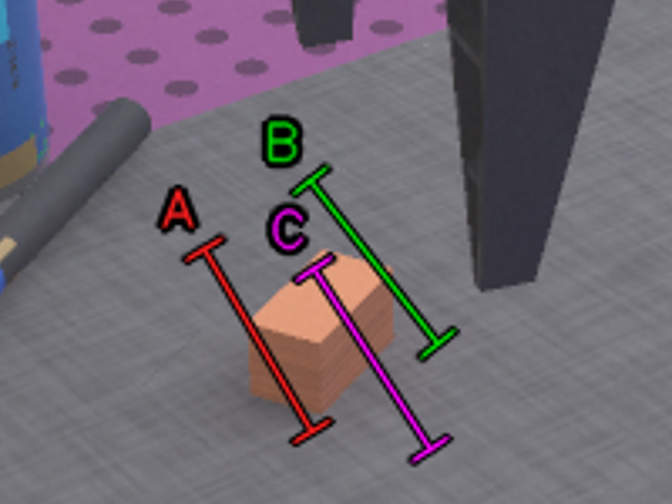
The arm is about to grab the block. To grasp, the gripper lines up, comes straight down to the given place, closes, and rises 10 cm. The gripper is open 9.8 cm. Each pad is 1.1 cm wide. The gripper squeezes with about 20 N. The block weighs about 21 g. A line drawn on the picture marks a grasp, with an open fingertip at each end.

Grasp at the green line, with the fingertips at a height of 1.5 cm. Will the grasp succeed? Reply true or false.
false
